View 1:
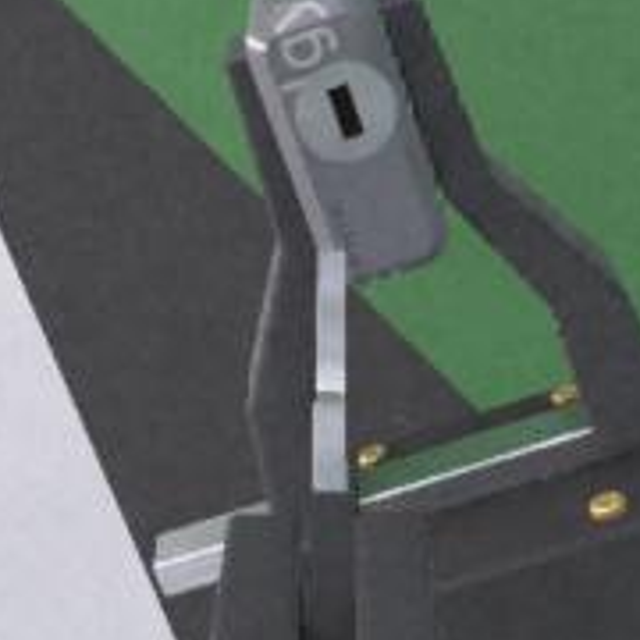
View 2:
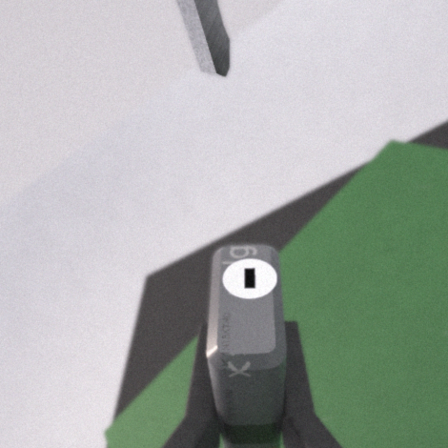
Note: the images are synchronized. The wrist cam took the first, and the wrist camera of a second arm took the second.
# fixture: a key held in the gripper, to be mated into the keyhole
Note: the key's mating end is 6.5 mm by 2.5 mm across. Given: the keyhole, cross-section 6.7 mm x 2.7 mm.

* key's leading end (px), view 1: (330, 255)
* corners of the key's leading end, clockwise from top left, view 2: (215, 66), (230, 67), (225, 77), (210, 75)
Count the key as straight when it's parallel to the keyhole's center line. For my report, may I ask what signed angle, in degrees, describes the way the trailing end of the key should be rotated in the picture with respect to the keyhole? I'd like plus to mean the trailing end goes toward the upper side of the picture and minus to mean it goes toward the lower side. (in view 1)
+23°
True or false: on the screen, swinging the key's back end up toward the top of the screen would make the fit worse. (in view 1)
False
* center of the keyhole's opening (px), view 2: (249, 278)
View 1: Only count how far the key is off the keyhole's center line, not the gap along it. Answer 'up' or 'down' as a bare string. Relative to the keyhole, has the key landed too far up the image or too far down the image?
down
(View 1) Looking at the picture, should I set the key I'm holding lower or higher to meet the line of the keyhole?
higher
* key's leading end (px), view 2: (220, 71)
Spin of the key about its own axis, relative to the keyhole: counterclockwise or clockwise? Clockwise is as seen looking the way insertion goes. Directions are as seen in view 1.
clockwise
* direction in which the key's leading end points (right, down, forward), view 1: [0.01, -0.72, 0.69]
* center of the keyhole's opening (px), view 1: (345, 111)
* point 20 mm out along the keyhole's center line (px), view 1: (351, 158)
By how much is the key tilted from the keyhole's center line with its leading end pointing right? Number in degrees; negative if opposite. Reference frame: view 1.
+1
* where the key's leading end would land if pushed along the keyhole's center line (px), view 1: (323, 126)
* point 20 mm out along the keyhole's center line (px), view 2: (247, 209)
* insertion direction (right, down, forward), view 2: [0.01, 0.67, 0.74]
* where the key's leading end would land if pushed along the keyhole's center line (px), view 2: (236, 280)
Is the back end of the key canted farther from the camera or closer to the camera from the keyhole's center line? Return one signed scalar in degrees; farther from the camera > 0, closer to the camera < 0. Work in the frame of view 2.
-21
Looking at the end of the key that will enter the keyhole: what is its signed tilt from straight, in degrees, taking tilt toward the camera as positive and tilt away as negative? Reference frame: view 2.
-21°
